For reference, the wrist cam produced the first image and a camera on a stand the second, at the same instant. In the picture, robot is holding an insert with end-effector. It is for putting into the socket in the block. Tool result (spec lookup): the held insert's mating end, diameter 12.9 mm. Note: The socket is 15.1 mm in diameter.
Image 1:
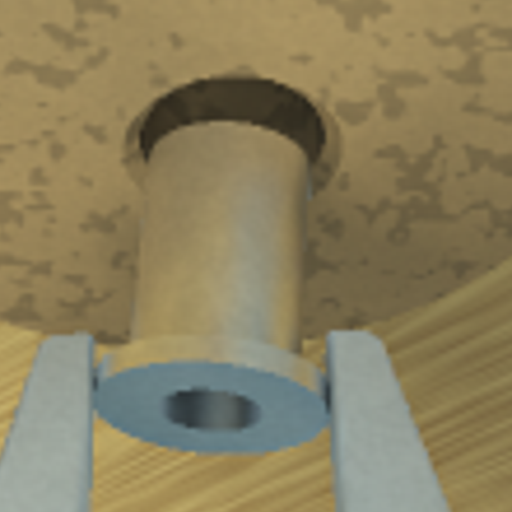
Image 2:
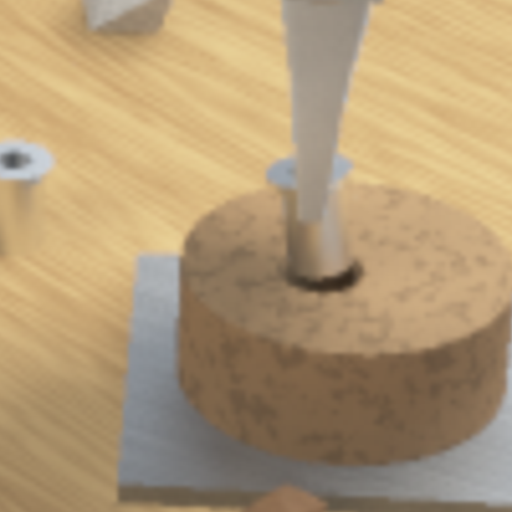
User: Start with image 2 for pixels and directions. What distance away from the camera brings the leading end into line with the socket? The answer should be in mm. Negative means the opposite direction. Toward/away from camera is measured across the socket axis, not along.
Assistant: 0
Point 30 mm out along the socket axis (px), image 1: (245, 486)
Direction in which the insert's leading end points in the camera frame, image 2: [0.14, 0.91, 0.38]
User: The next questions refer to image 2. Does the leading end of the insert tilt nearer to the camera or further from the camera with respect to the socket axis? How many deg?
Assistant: 5° nearer
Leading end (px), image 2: (320, 263)
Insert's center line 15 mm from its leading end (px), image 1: (216, 335)
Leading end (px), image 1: (229, 165)
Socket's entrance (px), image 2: (320, 270)
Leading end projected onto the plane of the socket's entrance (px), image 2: (320, 269)
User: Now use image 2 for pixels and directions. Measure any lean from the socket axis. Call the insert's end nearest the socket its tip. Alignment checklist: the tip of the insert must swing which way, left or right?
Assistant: left
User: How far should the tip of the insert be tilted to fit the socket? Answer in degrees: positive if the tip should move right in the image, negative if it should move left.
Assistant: -10°
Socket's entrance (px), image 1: (232, 152)
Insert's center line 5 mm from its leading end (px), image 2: (318, 241)
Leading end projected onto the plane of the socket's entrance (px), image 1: (229, 153)
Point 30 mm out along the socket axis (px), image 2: (328, 140)
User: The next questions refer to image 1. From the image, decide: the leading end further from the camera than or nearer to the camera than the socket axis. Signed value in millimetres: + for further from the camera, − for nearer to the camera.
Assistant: 0
